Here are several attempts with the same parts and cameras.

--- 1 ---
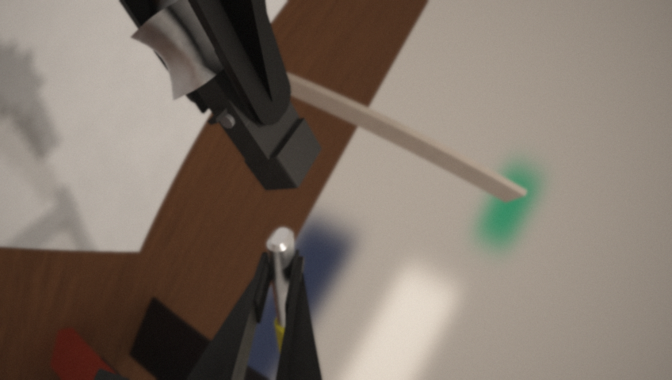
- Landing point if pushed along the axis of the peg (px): [295, 235]
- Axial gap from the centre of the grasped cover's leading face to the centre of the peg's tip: 32 mm

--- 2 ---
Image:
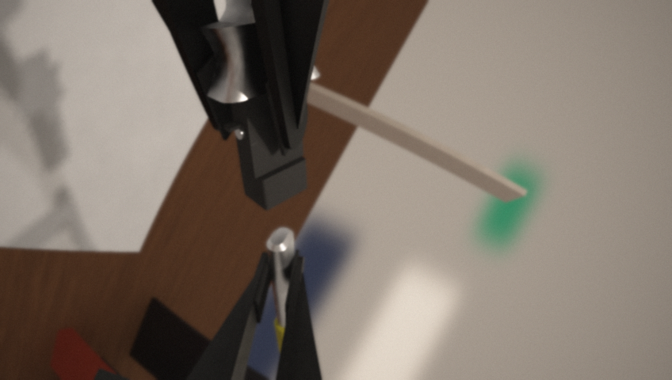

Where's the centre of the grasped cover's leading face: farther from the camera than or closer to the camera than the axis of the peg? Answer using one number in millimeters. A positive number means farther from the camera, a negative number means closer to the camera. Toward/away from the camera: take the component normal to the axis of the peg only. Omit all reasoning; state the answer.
7
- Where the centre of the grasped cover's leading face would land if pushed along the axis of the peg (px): [278, 223]
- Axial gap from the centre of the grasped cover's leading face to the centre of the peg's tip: 17 mm

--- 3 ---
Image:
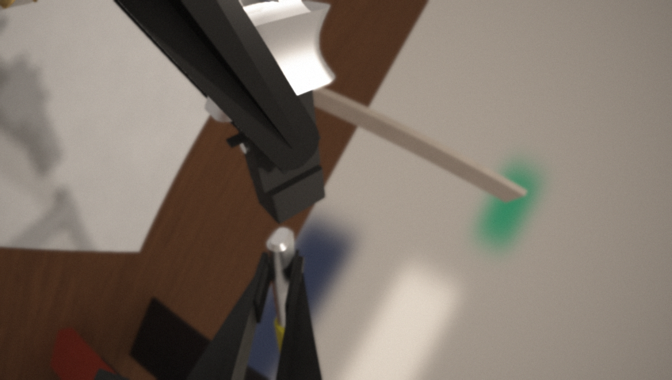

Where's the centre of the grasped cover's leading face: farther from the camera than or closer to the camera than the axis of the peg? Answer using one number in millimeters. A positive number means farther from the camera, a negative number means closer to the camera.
-2
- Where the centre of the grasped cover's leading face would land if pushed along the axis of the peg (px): [293, 239]
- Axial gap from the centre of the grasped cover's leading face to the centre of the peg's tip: 20 mm

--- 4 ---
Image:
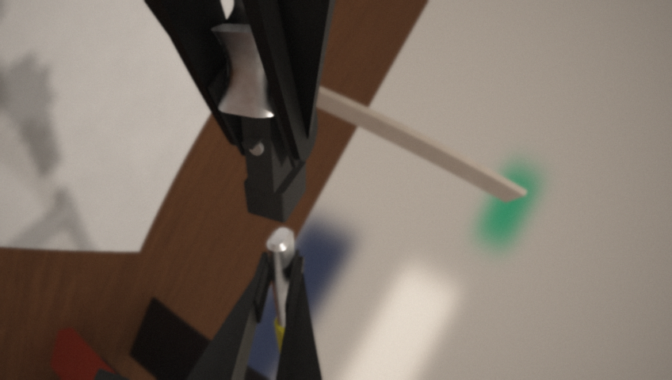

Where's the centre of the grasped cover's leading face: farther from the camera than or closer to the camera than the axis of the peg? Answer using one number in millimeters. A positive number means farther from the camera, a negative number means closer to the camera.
0
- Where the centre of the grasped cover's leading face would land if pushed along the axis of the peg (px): [280, 236]
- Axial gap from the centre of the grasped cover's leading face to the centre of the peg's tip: 18 mm

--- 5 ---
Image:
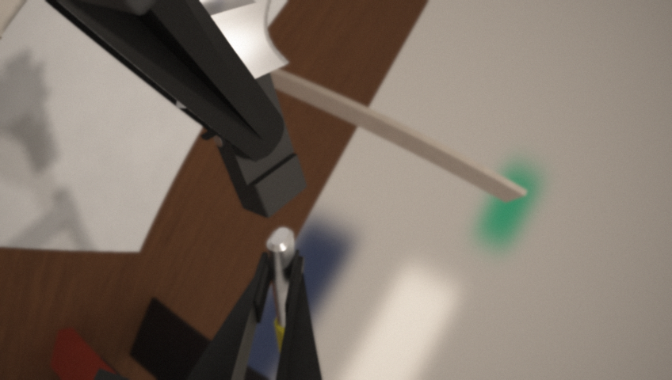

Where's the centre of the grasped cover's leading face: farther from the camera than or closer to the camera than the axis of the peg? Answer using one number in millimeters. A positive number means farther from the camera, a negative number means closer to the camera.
-2
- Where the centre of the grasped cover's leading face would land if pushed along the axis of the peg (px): [278, 239]
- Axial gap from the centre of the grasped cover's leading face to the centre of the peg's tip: 21 mm

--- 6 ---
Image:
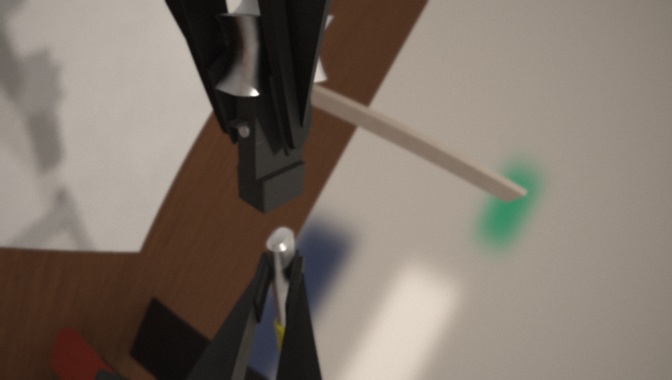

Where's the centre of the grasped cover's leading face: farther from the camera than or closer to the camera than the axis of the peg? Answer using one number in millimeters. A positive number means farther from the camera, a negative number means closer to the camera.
3
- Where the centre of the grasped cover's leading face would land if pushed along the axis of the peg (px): [274, 230]
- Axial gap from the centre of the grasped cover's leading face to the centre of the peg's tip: 19 mm
